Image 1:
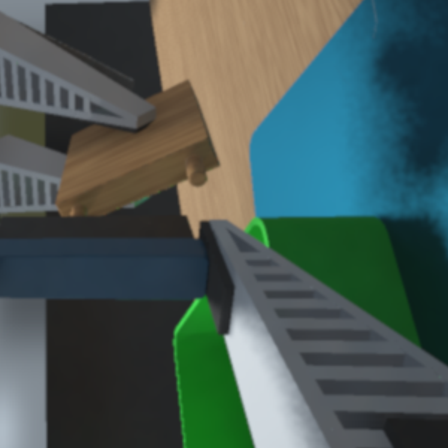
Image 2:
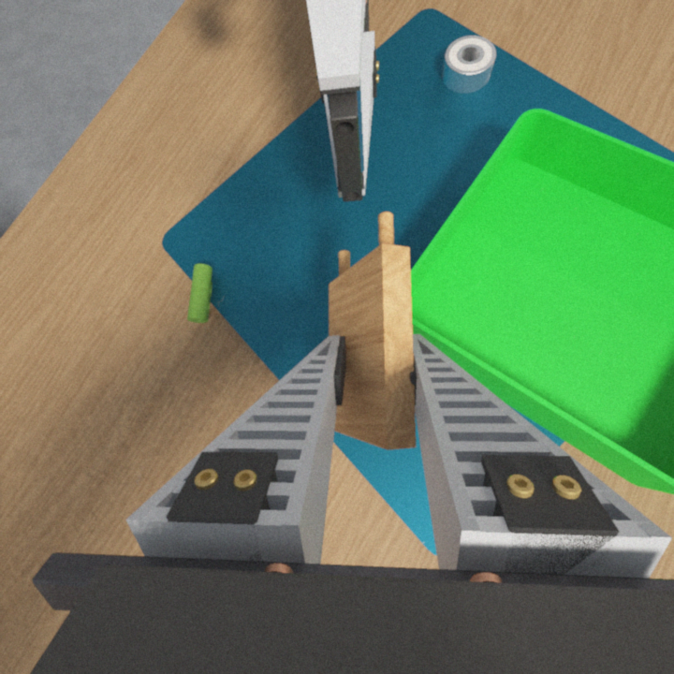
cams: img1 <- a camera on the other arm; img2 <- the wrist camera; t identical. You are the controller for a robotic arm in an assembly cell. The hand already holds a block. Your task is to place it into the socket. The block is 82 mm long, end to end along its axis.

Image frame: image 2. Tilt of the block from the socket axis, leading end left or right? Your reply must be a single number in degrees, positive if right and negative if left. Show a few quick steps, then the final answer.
Leading end at (362, 235)
50 mm back along its center line: (364, 354)
If it were straight, that would be at (367, 353)
The difference has a component of 3.4 px left
At about 2.52 px/mm, that's 3.4 / 2.52 = 1.3 mm
Its back end leans asin(1.3 / 50) = 1° that way, so its leading end points right
Answer: 1

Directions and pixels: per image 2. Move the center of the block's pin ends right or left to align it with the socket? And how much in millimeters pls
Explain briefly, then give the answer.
Leading end at (362, 235), socket at (349, 167)
Gap along the axis ≈ 23.0 mm
Pushed straight in, it lands at (360, 185)
Its miss has a component of 10.1 px right
Scale that way ≈ 2.42 px/mm
Offset = 10.1 / 2.42 = 4.2 mm
Answer: Left, 4.2 mm

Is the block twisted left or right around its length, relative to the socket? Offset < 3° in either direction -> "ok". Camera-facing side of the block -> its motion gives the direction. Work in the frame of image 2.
Right

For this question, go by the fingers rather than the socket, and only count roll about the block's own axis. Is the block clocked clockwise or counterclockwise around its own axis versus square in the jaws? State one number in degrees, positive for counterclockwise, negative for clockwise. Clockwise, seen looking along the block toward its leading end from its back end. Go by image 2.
-27

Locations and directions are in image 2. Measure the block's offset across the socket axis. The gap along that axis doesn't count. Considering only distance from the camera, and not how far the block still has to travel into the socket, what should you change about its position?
Move it closer to the camera

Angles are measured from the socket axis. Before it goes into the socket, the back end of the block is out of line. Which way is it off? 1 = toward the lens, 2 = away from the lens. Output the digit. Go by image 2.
2

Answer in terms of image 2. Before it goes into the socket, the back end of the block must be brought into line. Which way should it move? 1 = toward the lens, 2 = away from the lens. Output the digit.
1

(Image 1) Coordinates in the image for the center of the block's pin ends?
(134, 206)

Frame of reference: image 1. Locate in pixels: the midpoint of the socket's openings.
(92, 230)

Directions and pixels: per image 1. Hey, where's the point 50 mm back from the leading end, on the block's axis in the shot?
(133, 146)

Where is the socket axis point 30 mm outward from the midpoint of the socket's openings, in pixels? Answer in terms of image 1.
(92, 186)

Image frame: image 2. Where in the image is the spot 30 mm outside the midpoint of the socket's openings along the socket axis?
(351, 237)

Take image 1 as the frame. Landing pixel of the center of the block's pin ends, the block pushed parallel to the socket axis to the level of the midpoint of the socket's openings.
(140, 242)

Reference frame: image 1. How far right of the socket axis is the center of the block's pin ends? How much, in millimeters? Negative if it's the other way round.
12.6
